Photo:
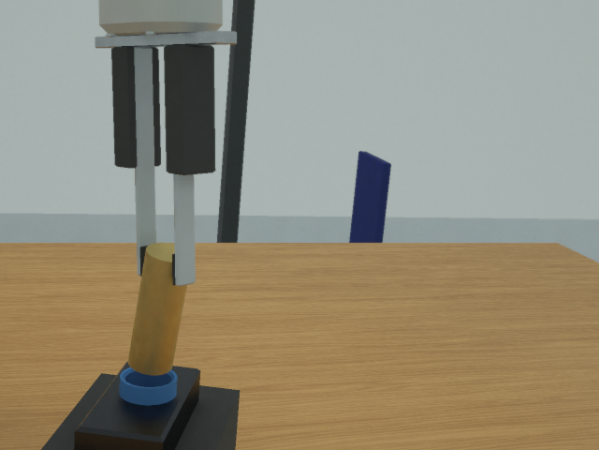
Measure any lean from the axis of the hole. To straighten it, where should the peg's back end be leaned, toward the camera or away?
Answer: It should be leaned away from the camera.
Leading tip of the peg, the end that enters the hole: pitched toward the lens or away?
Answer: Away
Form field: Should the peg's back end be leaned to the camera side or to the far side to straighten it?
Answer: The back end should be leaned 8° to the far side.
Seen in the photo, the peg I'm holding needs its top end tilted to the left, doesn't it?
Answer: Yes
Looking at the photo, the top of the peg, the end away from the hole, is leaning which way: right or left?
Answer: right
